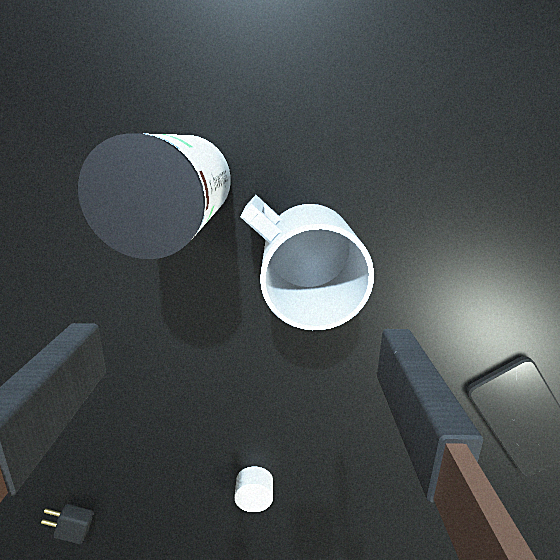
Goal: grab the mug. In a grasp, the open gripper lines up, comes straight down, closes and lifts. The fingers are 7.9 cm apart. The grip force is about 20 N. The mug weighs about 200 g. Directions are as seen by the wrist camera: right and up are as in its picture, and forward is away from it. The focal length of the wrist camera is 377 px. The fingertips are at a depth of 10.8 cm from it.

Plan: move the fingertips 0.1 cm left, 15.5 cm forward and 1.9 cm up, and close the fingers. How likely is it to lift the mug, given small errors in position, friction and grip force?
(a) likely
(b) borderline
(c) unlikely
b
